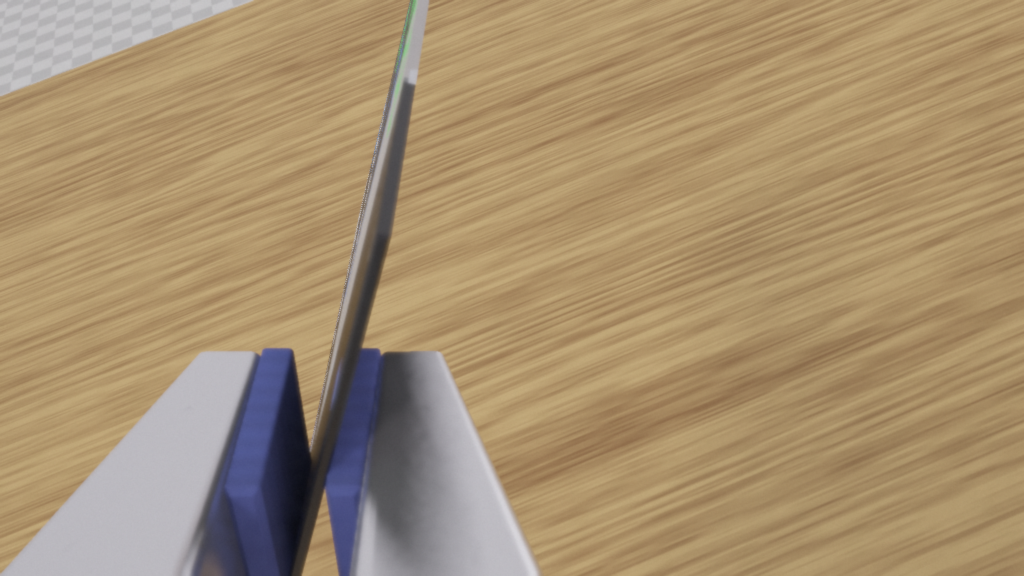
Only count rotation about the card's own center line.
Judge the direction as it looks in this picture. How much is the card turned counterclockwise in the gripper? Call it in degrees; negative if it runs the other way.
-15.8

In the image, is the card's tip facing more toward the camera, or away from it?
away

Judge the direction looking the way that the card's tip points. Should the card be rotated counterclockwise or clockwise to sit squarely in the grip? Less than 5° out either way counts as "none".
counterclockwise

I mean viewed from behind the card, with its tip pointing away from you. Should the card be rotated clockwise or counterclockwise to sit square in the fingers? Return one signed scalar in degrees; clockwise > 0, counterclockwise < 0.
-15.8

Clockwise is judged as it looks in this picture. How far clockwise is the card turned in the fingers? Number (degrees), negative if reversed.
15.8
